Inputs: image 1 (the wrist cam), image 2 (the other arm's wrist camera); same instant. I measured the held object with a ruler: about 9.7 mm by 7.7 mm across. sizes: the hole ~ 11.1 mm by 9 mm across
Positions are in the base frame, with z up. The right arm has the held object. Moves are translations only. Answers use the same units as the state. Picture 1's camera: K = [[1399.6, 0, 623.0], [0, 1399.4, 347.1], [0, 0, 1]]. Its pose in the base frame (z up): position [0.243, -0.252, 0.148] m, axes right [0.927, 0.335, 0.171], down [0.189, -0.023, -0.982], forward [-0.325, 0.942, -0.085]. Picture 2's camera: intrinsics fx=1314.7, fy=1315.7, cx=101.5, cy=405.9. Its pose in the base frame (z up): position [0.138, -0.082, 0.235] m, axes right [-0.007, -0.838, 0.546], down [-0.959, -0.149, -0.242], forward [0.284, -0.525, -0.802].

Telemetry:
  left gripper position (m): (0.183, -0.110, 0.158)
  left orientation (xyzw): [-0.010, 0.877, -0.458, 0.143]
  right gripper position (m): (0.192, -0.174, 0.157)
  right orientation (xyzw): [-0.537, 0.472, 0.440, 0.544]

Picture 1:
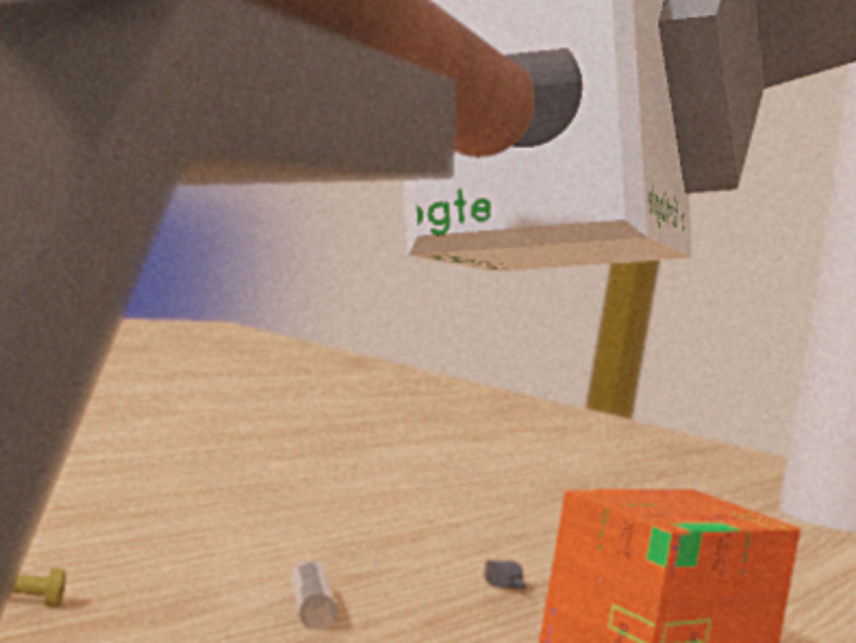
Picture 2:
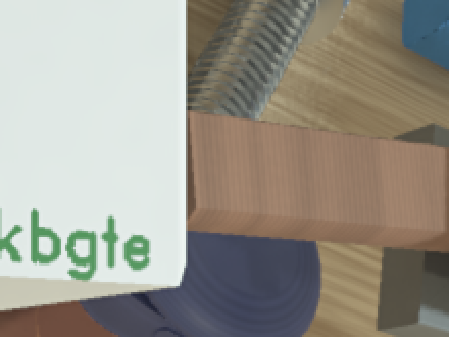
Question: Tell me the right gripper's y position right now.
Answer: -0.174
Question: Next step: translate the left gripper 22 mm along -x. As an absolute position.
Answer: (0.161, -0.110, 0.158)
